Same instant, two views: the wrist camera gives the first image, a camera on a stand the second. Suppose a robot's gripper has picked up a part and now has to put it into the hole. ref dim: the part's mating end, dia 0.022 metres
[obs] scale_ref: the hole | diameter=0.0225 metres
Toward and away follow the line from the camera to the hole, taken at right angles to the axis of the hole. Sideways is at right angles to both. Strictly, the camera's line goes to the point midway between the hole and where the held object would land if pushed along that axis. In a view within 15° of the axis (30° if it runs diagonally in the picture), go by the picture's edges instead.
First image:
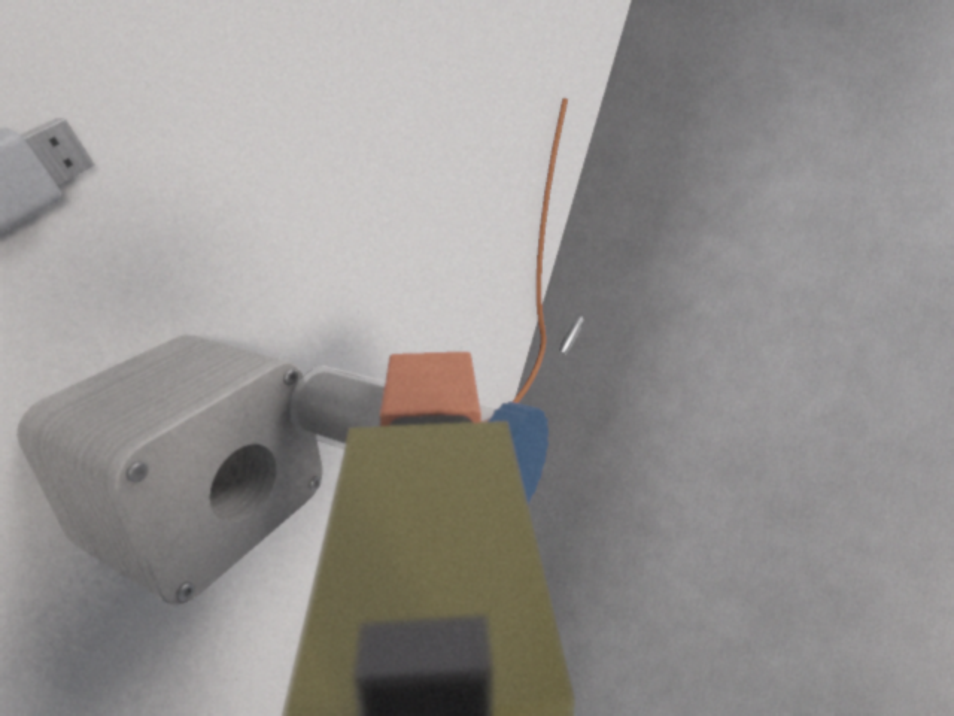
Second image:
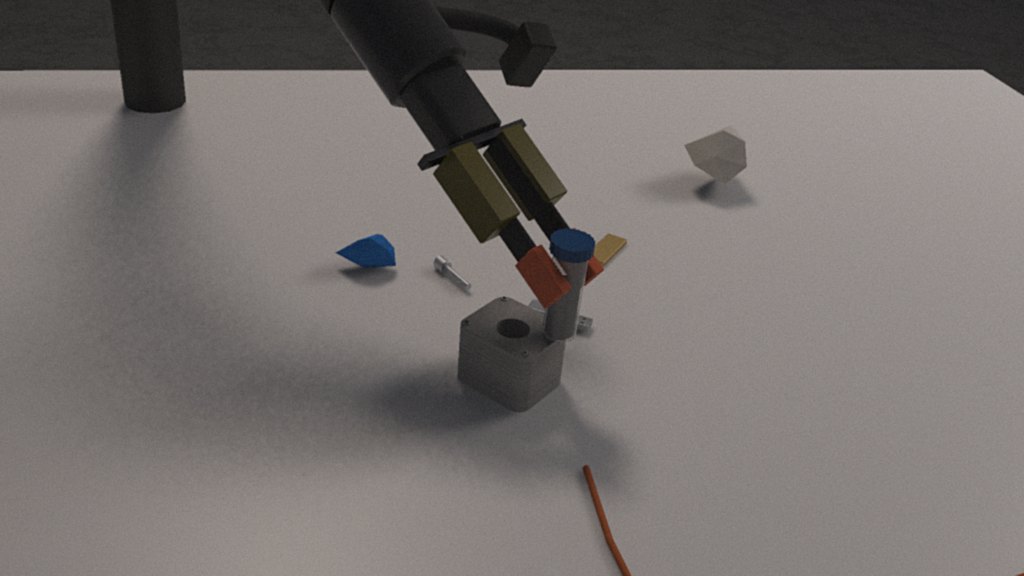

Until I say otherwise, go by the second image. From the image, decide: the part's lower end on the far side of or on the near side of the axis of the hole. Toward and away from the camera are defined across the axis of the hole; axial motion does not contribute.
near side
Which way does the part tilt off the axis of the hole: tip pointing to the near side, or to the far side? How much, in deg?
0 degrees
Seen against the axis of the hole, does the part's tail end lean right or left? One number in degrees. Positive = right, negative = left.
1
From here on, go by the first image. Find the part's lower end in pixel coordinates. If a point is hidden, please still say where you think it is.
(314, 400)
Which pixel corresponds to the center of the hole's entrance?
(245, 483)
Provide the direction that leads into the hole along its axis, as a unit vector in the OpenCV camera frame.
[-0.86, -0.20, 0.46]
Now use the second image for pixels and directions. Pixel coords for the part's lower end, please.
(558, 333)
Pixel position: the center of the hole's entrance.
(513, 328)
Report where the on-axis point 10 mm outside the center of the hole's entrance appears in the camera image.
(514, 315)
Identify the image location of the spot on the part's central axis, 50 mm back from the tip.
(568, 267)
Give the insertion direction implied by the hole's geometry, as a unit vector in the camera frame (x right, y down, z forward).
[-0.08, 0.84, 0.54]
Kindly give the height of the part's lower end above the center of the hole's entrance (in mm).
3.3 mm
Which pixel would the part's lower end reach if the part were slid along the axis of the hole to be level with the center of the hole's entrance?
(558, 337)
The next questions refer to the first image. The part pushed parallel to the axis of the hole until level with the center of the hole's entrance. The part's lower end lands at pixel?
(306, 398)
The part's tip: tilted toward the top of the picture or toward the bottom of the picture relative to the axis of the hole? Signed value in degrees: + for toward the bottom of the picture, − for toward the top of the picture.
1
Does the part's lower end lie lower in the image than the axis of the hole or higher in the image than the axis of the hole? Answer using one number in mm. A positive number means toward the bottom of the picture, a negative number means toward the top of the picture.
-28.5
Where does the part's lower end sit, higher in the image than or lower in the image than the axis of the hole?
higher
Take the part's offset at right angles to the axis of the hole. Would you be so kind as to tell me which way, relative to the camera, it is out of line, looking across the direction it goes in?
Away from the camera
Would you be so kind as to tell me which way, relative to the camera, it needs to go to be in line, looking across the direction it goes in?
Toward the camera
